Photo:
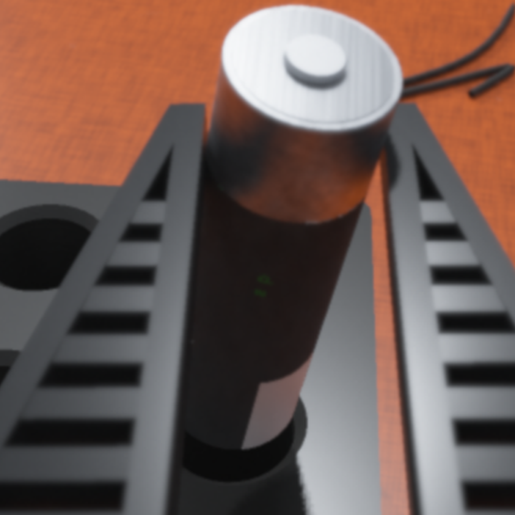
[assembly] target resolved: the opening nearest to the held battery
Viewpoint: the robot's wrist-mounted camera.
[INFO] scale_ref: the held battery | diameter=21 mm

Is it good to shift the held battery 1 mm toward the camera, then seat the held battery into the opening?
Not yet. That move goes the wrong way. Swing the held battery's rear end 7.4 degrees left and 9.8 degrees away from the camera, pivoting on its bottom. Move the held battery 1 mm away from the camera. Then push it straight in.
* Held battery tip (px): (231, 390)
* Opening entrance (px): (230, 420)
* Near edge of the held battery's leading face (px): (228, 450)
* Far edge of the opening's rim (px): (230, 370)
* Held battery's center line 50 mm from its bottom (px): (284, 179)
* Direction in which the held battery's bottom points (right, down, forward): [-0.17, 0.69, 0.70]
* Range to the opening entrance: 18.6 cm
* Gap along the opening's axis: 8 mm
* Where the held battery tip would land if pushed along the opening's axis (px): (230, 424)
